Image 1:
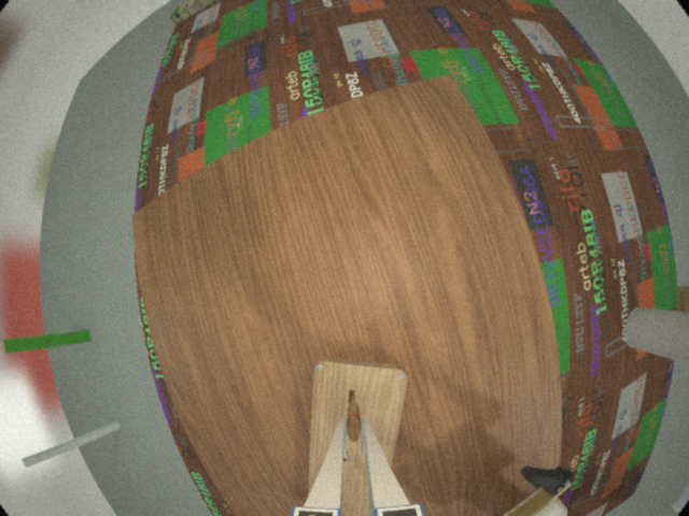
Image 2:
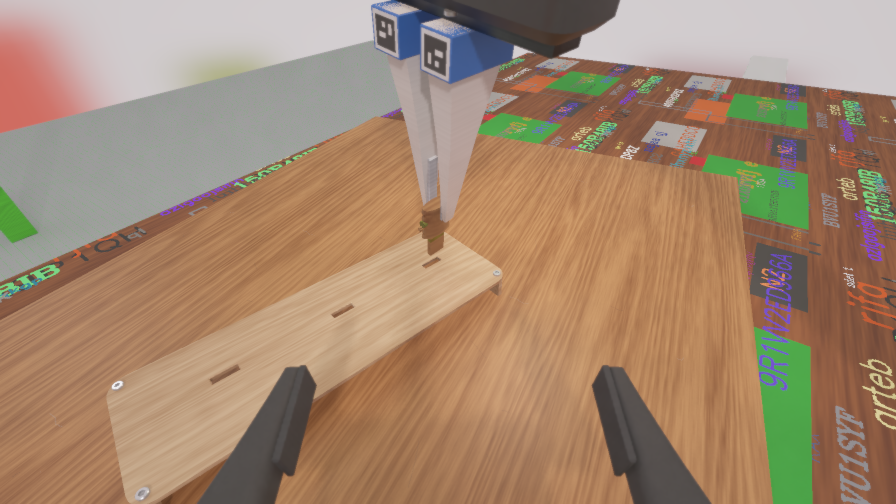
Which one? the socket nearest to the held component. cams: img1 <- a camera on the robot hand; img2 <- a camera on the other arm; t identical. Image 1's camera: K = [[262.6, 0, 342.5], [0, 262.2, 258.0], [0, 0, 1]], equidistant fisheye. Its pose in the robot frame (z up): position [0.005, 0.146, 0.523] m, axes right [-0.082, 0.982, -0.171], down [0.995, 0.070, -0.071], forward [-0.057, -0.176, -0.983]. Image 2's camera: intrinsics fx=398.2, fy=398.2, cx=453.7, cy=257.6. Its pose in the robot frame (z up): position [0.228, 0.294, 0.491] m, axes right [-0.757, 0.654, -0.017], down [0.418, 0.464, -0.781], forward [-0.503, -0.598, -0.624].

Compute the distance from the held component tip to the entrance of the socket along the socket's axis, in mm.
10.4 mm

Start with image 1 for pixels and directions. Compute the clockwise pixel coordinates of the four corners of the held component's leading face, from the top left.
(351, 395), (354, 395), (354, 407), (351, 407)

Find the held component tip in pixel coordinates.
(353, 401)

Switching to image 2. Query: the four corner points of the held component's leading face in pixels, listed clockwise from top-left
(427, 253), (440, 245), (443, 247), (430, 256)

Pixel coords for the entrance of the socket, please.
(431, 262)

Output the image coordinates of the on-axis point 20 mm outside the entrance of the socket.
(429, 238)

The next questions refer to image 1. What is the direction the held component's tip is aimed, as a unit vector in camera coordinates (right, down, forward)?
[0.02, 0.02, 1.00]

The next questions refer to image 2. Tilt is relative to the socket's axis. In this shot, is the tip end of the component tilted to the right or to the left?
It's tilted to the left.

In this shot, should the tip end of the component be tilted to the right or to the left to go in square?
It should be tilted to the right.

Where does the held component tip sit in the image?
(435, 250)

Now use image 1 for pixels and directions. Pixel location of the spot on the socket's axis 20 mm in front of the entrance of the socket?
(347, 408)

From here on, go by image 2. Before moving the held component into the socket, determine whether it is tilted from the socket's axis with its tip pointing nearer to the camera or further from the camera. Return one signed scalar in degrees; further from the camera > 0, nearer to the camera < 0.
+9

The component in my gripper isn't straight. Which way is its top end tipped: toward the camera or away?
Toward the camera.

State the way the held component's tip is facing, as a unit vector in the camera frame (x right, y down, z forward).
[-0.05, 0.68, 0.73]

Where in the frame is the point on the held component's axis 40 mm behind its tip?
(436, 202)

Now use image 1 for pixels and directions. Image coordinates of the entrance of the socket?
(351, 397)

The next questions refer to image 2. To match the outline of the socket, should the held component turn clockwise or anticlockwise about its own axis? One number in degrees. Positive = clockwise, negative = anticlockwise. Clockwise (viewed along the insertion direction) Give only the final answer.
+5

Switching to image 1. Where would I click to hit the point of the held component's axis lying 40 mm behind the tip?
(353, 430)

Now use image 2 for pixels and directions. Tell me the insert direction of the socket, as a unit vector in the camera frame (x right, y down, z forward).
[0.02, 0.78, 0.62]

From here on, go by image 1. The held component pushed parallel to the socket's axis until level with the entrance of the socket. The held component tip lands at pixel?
(354, 395)

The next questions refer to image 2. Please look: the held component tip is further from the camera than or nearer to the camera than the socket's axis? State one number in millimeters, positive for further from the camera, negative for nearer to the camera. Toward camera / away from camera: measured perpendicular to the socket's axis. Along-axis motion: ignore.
-1.1

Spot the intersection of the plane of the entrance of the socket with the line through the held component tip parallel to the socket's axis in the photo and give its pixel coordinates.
(436, 263)
